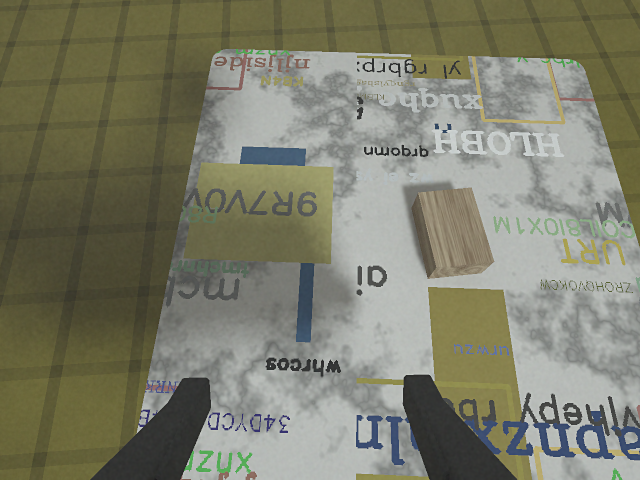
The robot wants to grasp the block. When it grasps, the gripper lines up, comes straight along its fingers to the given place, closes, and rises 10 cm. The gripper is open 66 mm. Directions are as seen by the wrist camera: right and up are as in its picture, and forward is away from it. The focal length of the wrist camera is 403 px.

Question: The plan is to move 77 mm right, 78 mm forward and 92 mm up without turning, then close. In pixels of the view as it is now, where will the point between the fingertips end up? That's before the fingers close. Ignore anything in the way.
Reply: [455, 166]

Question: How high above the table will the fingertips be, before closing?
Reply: 28 mm

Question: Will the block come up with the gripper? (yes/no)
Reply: no

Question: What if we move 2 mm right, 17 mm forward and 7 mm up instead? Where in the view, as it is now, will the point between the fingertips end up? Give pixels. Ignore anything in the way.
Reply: [314, 356]

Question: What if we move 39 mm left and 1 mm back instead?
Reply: [191, 392]
